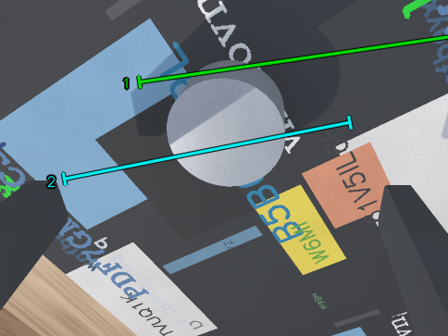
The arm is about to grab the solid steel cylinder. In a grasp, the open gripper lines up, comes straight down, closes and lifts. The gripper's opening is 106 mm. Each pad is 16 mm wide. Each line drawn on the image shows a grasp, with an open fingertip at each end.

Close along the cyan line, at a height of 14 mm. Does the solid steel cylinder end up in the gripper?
Yes.
